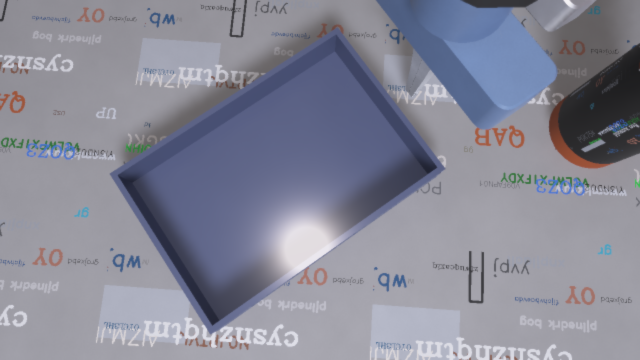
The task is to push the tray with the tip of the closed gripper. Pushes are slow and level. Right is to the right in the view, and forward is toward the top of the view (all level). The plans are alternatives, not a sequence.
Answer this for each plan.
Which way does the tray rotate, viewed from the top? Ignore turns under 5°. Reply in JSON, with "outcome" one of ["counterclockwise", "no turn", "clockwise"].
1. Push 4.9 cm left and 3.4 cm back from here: {"outcome": "no turn"}
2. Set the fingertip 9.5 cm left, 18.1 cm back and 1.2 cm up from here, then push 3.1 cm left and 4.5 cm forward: {"outcome": "clockwise"}
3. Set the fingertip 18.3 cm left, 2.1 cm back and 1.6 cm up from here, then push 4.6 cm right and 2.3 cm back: {"outcome": "no turn"}
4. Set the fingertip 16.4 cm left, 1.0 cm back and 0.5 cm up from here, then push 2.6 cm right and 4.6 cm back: {"outcome": "counterclockwise"}
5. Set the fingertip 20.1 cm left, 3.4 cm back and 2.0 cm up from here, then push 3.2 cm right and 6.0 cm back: {"outcome": "counterclockwise"}
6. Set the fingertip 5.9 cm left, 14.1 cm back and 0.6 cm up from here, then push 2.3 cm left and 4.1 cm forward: {"outcome": "no turn"}
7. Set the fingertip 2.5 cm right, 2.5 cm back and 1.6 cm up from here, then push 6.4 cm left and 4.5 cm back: {"outcome": "clockwise"}
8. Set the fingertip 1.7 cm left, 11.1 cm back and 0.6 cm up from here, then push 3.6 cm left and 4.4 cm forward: {"outcome": "counterclockwise"}
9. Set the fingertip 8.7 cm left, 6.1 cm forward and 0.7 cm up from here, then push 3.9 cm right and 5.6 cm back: {"outcome": "clockwise"}
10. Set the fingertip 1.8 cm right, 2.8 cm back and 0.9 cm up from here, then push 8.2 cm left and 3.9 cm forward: {"outcome": "counterclockwise"}
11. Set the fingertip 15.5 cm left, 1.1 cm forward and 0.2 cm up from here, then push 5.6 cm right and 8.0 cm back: {"outcome": "no turn"}
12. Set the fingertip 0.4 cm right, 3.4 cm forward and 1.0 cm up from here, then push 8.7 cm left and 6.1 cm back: {"outcome": "counterclockwise"}
